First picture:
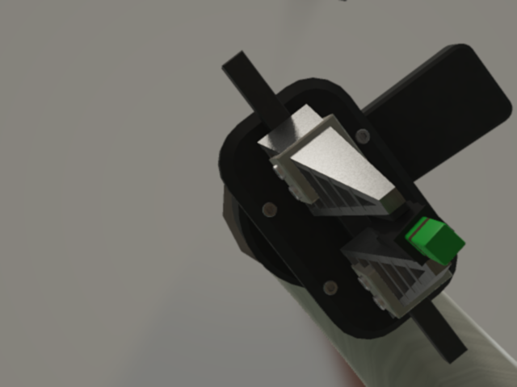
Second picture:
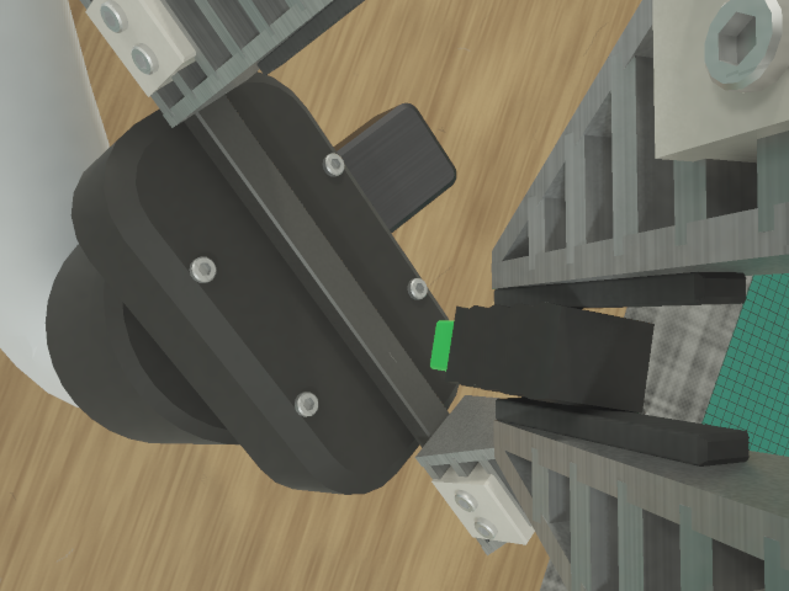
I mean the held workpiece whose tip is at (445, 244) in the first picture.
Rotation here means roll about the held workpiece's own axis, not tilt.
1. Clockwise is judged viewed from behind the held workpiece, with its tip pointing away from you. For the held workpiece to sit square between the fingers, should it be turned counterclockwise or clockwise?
Counterclockwise
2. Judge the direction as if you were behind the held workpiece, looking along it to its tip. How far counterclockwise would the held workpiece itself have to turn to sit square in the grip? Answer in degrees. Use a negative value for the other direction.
10
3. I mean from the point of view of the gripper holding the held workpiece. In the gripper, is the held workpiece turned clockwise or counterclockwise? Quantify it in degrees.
Clockwise, 10 degrees
